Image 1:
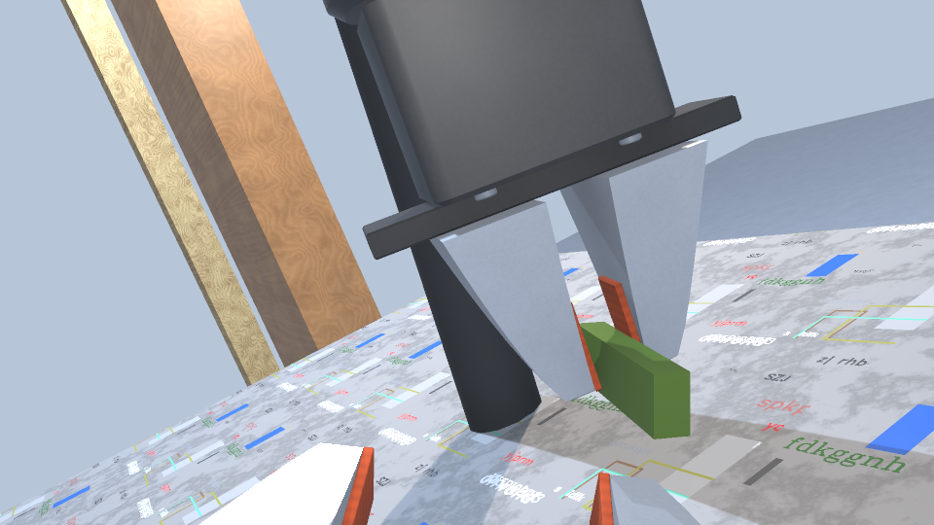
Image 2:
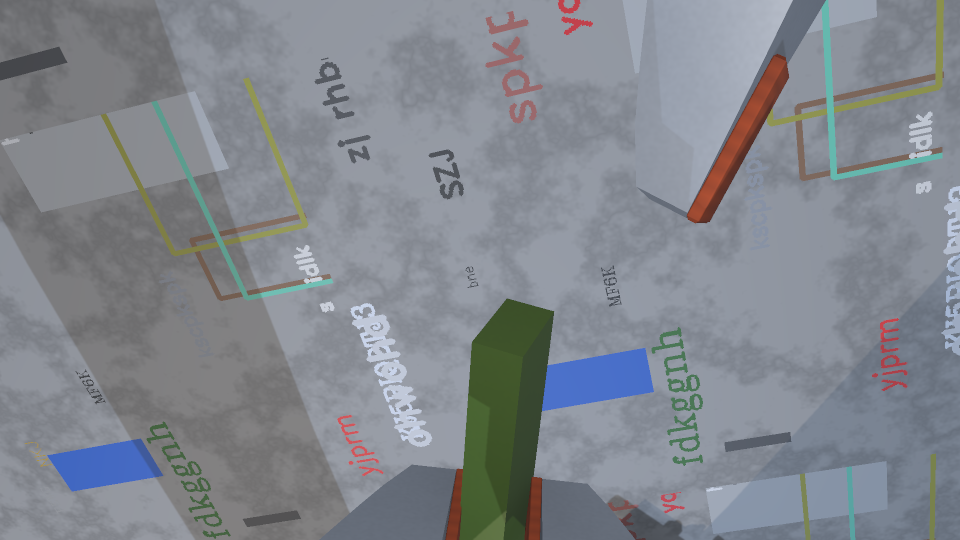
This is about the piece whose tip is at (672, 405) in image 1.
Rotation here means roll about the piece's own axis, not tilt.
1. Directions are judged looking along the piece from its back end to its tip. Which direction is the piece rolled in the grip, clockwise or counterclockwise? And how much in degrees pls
Counterclockwise, 18°
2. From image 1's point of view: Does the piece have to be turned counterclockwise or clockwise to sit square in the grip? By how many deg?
Counterclockwise, 18°
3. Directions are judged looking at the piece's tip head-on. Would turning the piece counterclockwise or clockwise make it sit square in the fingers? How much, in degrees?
Counterclockwise, 18°
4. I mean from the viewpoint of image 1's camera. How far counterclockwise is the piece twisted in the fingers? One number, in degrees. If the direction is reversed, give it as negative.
-18
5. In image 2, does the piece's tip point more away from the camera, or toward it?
Toward
